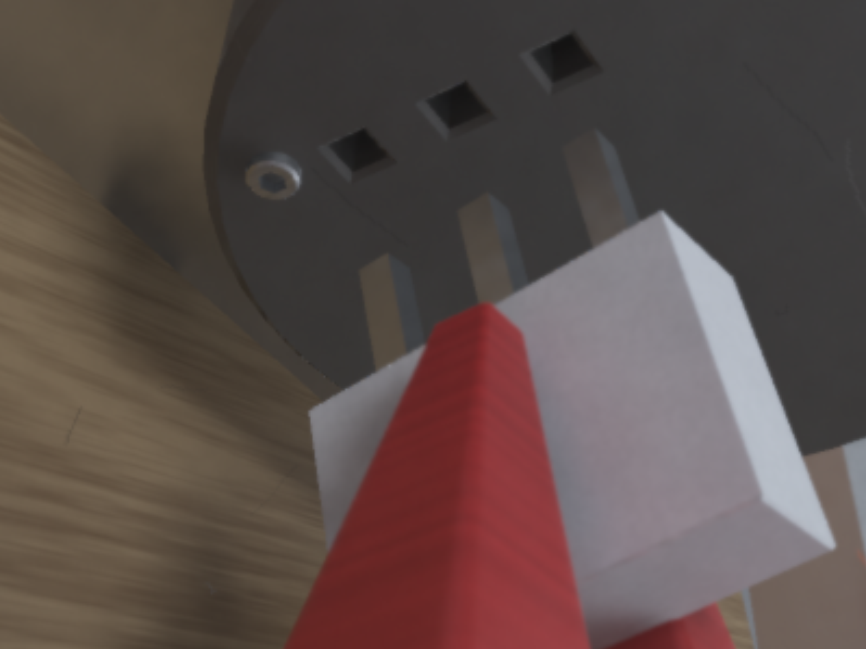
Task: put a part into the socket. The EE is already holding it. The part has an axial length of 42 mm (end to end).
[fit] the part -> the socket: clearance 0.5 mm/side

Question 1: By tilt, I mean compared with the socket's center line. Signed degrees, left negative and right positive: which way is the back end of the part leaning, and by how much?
+12°
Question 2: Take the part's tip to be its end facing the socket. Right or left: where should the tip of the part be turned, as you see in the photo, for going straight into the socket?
right
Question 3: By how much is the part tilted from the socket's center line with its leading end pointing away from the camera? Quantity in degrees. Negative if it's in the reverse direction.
-4
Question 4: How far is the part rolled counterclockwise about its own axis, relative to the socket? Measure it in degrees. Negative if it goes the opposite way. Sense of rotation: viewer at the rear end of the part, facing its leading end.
4
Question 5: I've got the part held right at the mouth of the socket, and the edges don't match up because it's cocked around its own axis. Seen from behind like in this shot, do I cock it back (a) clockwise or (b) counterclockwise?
a
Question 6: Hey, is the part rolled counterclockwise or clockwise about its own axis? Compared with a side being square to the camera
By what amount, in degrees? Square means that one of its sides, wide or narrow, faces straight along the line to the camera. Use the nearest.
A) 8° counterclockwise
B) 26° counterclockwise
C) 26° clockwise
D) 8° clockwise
B
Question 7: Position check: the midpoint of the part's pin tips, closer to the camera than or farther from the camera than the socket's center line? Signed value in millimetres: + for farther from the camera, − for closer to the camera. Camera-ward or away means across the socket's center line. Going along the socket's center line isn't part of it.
2.7
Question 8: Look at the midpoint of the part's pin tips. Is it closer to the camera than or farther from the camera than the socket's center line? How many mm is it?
farther, 2.7 mm
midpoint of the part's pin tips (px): (482, 209)
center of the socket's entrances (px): (455, 111)
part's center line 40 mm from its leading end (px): (581, 601)
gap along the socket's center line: 11.0 mm
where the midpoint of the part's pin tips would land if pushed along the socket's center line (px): (485, 132)
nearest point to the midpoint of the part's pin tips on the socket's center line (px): (451, 188)
